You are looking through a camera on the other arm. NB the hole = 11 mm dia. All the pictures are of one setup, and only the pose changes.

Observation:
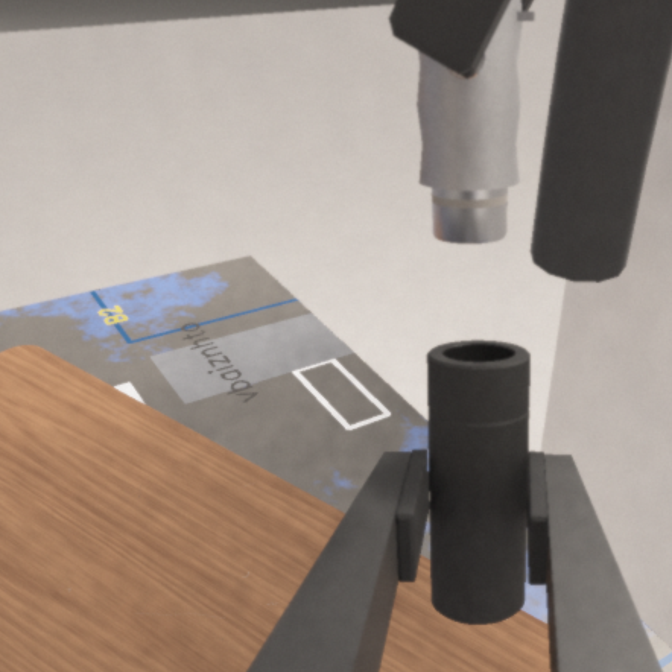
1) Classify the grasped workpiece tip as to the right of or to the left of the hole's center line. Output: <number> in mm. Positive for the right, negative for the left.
-1.4
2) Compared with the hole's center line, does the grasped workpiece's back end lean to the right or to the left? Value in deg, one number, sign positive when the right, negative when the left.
0
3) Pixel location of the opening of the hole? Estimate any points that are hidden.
x=478, y=352
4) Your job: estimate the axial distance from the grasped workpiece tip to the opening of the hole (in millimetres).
17.6

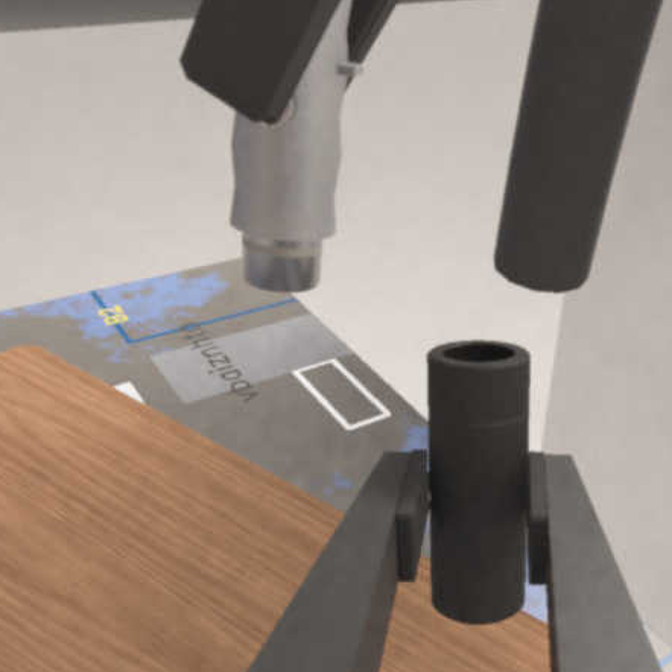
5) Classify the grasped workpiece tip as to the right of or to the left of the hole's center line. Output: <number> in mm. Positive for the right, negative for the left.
-28.2
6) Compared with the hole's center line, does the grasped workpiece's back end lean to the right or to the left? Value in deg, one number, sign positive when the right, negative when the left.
7
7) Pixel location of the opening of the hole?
x=478, y=352
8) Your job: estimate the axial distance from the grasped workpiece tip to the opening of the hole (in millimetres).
12.2

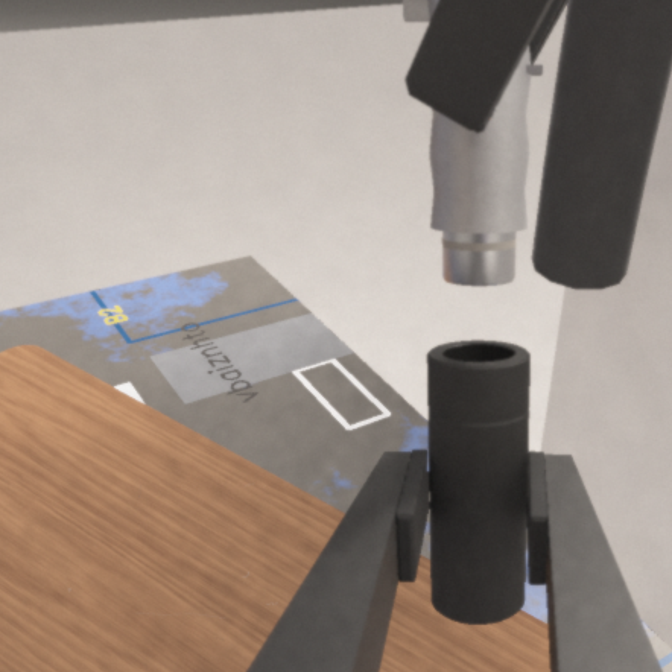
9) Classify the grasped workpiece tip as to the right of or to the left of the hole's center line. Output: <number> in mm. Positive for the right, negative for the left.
0.0
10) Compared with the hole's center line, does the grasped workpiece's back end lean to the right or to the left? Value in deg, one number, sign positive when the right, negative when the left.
0
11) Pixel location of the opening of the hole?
x=478, y=352
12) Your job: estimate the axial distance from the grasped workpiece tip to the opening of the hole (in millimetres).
11.0

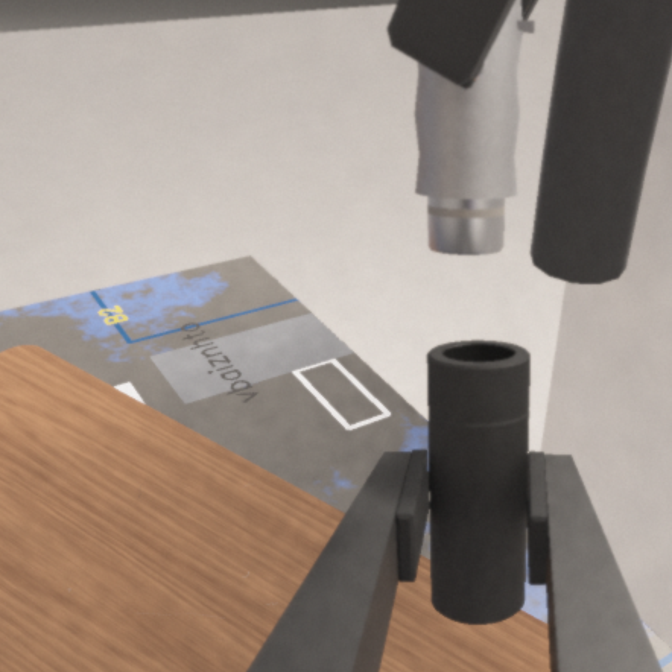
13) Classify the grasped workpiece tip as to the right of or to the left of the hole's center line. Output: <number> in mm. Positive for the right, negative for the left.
-1.9
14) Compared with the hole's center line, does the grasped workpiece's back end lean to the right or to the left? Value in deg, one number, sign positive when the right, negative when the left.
1
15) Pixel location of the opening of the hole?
x=478, y=352
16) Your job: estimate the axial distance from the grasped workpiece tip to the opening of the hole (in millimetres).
16.2
